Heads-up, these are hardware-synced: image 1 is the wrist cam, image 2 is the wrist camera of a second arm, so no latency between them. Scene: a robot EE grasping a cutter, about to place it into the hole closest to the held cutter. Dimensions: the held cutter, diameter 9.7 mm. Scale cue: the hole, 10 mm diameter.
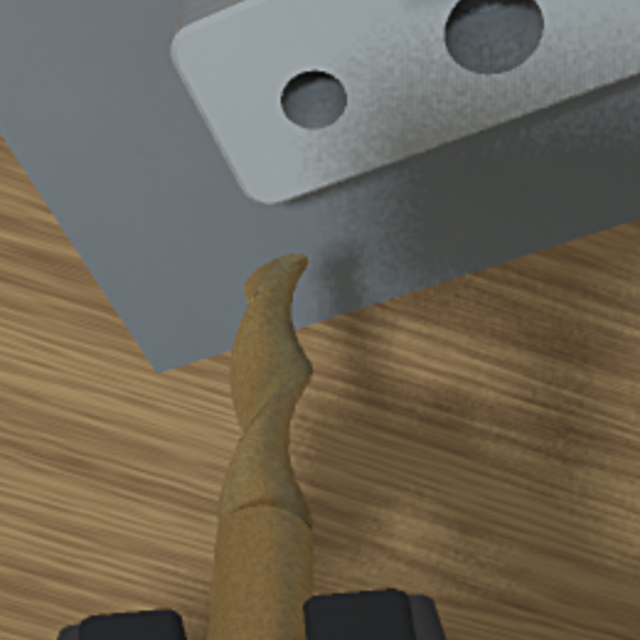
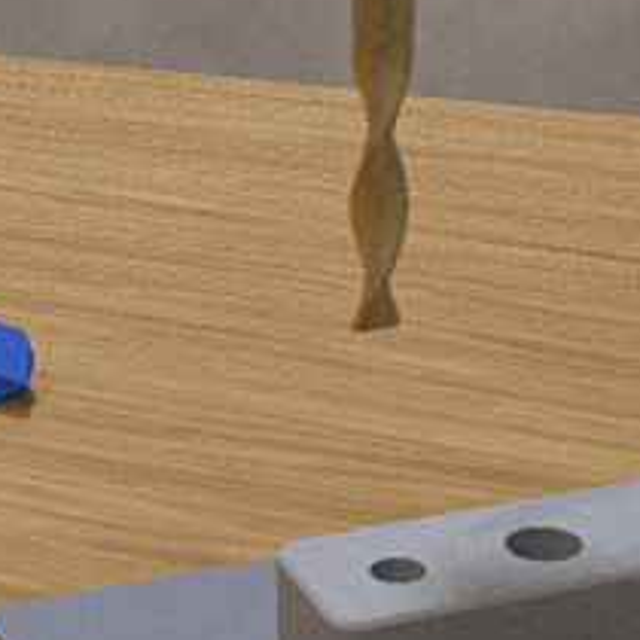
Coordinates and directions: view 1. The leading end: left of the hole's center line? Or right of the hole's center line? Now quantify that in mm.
left, 4 mm
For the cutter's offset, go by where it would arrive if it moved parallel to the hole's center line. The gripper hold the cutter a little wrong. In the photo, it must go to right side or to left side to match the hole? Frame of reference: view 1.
Right side
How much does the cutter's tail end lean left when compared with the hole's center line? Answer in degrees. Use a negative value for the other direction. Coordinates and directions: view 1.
-1
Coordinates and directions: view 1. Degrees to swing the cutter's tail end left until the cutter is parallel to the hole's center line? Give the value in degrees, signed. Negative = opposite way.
1
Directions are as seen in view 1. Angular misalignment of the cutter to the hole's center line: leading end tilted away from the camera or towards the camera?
away
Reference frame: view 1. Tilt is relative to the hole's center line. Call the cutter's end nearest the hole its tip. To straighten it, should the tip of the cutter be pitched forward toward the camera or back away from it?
The tip should be pitched forward toward the camera.
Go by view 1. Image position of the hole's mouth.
(313, 100)
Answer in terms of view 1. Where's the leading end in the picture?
(275, 274)
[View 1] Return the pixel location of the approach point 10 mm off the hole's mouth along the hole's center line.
(312, 134)
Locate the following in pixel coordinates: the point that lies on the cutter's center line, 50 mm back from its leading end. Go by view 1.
(263, 566)
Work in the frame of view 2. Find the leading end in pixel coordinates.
(376, 325)
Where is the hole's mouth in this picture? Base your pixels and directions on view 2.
(397, 570)
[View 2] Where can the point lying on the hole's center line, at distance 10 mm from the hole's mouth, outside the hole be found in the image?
(398, 518)
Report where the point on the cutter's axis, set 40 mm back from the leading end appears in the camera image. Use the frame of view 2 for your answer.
(382, 75)
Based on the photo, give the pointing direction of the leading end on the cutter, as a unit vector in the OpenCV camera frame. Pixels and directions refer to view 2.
[0.00, 0.90, 0.43]
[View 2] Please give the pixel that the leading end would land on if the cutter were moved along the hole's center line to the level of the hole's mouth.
(374, 570)
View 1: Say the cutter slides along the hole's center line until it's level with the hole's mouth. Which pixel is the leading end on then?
(286, 100)
